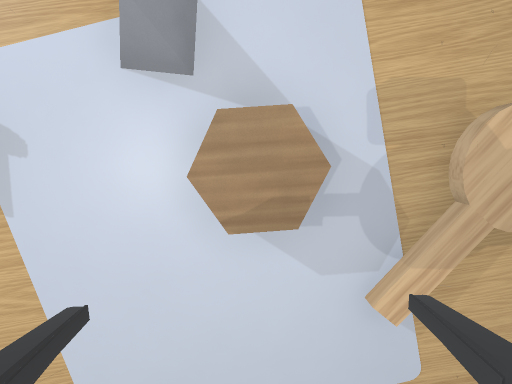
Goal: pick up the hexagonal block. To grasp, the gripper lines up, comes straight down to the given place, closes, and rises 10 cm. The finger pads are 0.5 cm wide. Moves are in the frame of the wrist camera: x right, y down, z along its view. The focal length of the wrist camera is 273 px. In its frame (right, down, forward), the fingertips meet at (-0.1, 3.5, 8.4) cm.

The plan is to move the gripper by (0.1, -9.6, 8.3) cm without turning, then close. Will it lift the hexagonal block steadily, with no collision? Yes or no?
No

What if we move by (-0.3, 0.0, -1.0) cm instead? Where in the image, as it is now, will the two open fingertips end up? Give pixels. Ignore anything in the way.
(54, 328) and (415, 315)

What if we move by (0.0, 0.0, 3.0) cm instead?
(133, 280) and (368, 272)

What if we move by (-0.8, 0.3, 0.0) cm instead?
(63, 321) and (383, 310)

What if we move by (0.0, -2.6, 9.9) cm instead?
(180, 208) and (326, 204)

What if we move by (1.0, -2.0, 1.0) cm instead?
(138, 240) and (421, 232)

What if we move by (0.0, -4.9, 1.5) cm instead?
(115, 155) and (385, 150)
